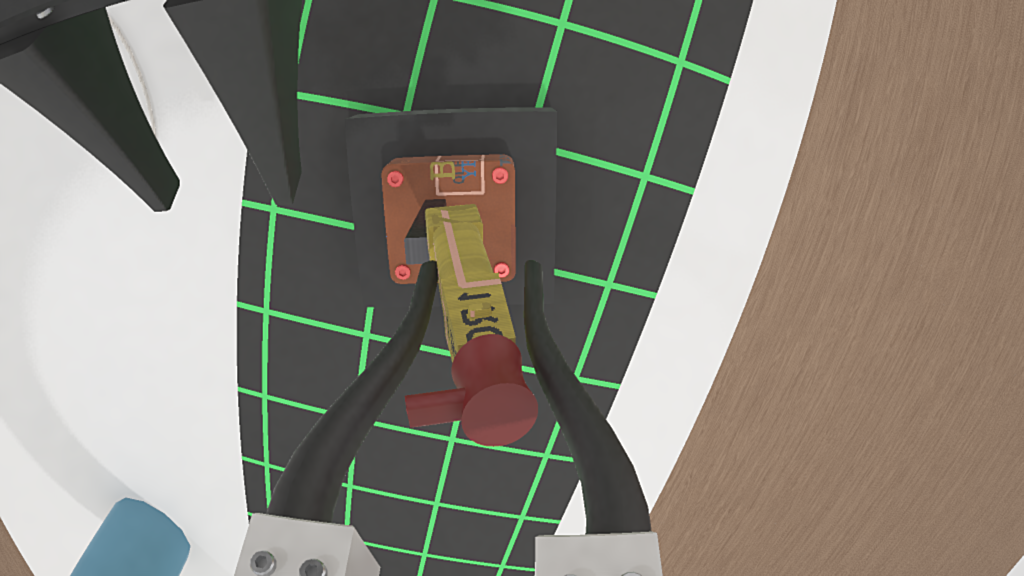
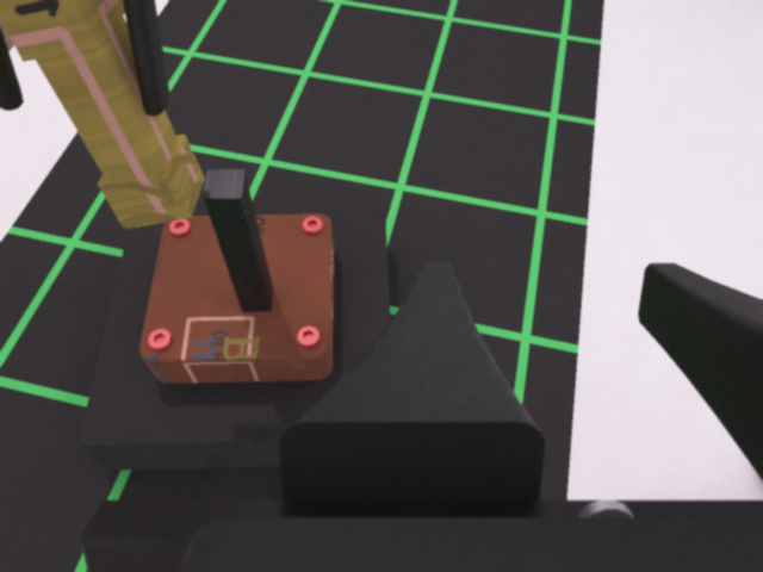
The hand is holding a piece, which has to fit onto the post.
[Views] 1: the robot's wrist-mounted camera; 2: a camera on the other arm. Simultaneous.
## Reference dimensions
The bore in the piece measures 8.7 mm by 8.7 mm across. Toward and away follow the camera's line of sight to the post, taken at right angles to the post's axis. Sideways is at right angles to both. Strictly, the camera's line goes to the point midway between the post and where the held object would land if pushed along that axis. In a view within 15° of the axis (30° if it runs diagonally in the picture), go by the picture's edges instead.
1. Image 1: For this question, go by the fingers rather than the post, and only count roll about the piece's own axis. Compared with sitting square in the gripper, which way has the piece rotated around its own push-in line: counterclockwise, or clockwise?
It has rotated clockwise, by 3 degrees.
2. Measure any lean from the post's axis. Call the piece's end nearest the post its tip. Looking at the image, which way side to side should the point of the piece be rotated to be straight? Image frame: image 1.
Right
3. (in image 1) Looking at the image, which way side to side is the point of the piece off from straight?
Left
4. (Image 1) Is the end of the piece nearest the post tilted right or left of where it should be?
left
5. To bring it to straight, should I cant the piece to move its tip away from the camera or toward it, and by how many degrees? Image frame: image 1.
Tip away from the camera, 10°
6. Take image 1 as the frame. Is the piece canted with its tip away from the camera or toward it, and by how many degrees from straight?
Tip toward the camera, 10°
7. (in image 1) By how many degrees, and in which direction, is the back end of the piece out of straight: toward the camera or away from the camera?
10°, away from the camera
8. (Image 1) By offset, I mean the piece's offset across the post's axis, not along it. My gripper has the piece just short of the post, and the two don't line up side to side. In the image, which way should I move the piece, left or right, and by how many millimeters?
Left, 6.8 mm
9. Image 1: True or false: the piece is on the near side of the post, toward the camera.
True
